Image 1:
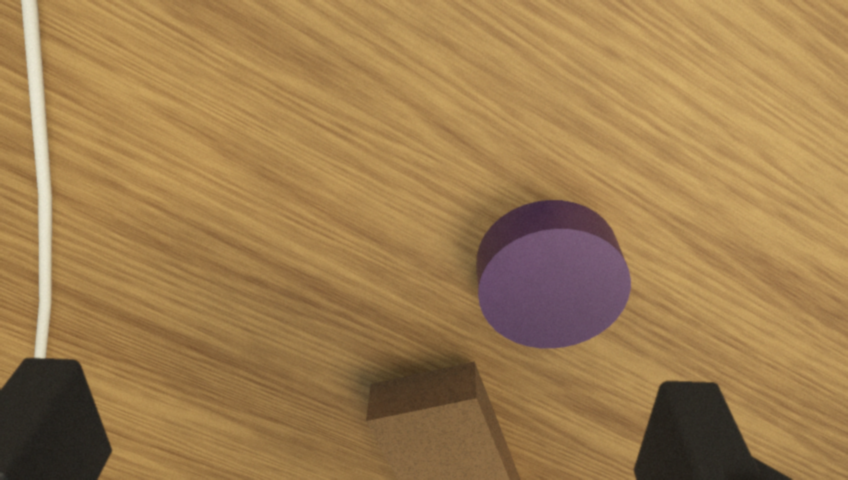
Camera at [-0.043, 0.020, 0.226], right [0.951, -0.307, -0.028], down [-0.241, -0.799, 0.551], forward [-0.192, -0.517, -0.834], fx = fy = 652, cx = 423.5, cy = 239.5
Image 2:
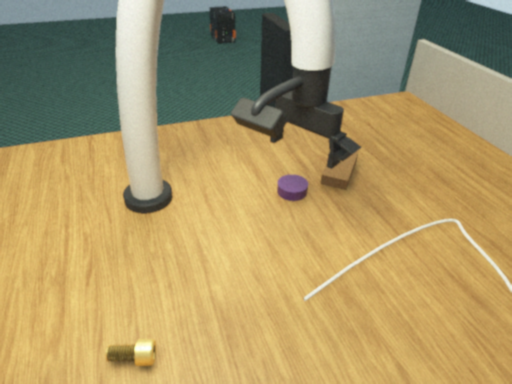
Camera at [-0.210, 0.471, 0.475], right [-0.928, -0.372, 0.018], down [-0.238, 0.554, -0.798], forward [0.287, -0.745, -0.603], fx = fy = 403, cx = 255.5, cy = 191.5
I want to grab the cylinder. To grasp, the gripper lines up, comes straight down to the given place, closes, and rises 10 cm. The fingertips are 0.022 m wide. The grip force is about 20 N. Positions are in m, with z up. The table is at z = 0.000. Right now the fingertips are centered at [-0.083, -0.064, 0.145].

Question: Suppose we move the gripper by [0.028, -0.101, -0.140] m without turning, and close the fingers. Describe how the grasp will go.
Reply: It's held firmly, and lifts cleanly.

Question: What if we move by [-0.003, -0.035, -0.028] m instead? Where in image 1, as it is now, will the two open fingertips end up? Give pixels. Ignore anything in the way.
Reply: [217, 416] and [621, 431]

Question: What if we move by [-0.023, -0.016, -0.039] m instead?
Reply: [126, 349] and [521, 363]

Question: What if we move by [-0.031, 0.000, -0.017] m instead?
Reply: [11, 372] and [475, 389]

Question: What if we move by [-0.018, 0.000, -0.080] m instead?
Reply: [166, 209] and [509, 220]

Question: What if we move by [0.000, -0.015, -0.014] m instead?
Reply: [168, 403] and [637, 420]

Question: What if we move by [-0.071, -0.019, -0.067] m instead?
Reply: [30, 326] and [356, 338]
